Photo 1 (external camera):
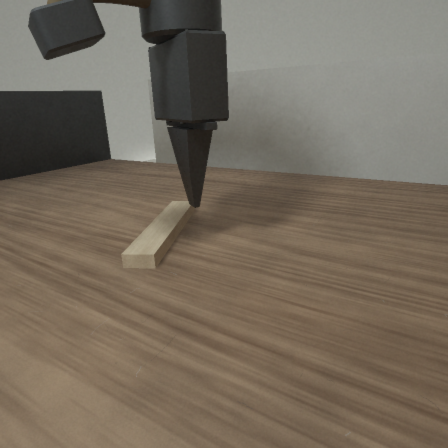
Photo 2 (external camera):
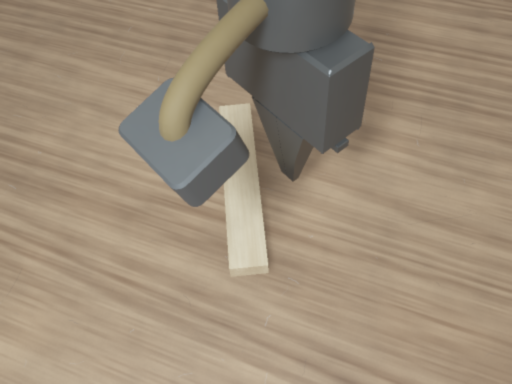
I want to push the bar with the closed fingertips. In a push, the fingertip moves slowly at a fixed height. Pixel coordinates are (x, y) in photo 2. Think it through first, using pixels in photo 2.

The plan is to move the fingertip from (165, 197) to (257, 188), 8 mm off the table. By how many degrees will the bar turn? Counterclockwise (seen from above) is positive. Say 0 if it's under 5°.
Center of mass: (241, 181)
Looking along the push, its line passes 10 mm right of the center of mass.
Pushing on the right turns it counterclockwise.
Answer: 22
